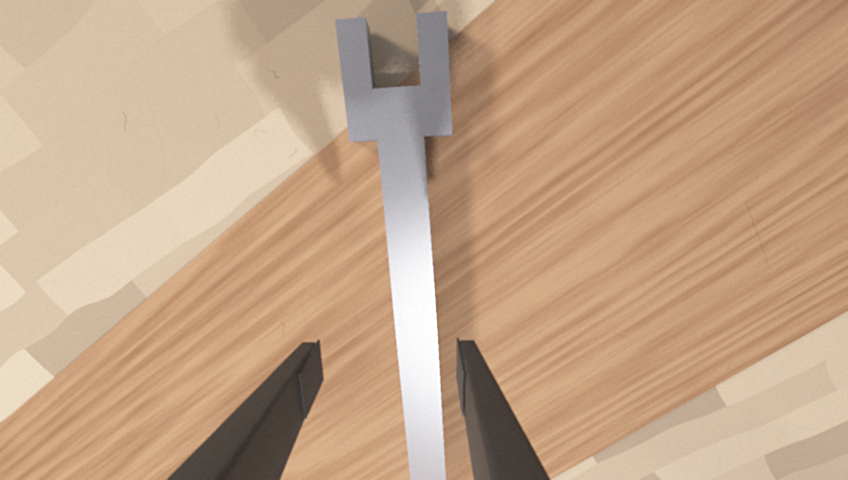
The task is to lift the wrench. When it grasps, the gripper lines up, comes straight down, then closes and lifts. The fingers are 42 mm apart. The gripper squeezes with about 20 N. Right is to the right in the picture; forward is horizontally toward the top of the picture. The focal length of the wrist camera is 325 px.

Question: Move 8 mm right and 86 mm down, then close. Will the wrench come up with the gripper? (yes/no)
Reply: yes

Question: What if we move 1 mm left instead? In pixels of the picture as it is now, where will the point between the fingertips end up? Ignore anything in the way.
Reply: [386, 358]

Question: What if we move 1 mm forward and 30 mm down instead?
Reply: [396, 311]
